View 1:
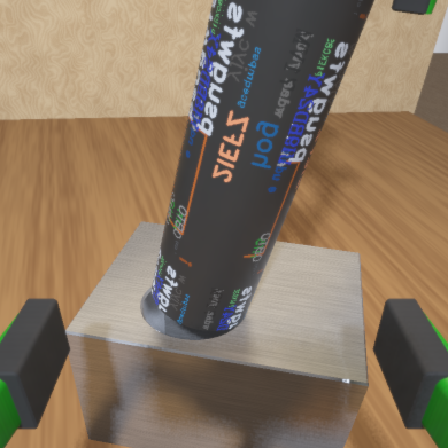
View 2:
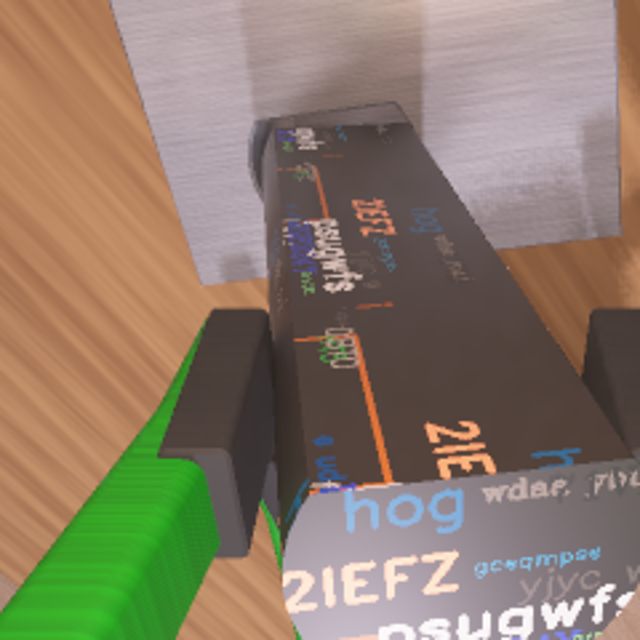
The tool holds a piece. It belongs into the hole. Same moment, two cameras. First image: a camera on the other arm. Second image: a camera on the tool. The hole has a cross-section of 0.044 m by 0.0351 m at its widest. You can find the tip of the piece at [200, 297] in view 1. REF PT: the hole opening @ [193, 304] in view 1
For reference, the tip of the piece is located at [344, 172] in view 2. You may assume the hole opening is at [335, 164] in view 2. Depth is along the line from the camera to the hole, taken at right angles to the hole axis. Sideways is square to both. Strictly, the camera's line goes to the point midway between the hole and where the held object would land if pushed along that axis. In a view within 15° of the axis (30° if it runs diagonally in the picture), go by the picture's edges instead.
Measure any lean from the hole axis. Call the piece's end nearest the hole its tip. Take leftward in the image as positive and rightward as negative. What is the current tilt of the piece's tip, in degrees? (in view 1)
12°
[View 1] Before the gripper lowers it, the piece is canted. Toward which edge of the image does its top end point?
Right
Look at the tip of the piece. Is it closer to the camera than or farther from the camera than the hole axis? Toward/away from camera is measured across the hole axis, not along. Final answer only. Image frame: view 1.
Closer
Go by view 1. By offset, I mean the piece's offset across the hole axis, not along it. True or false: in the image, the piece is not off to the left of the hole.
True
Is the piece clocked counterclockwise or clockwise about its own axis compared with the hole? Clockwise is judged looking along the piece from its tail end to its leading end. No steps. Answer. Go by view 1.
Clockwise
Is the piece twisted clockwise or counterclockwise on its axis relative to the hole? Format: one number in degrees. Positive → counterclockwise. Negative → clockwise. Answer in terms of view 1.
-8
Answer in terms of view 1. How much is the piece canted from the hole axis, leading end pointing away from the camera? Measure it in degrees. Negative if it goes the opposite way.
1
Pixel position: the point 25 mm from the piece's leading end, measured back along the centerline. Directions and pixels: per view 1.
[215, 248]
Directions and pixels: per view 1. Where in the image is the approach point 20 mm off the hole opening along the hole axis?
[194, 265]
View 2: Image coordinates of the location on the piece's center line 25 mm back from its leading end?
[354, 203]
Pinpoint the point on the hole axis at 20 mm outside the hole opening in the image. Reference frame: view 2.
[325, 192]
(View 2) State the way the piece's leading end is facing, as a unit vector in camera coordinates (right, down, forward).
[-0.18, -0.50, 0.85]
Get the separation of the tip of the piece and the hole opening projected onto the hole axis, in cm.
0.51
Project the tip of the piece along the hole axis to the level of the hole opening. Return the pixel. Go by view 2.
[346, 165]
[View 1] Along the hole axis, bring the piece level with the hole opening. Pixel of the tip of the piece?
[199, 306]
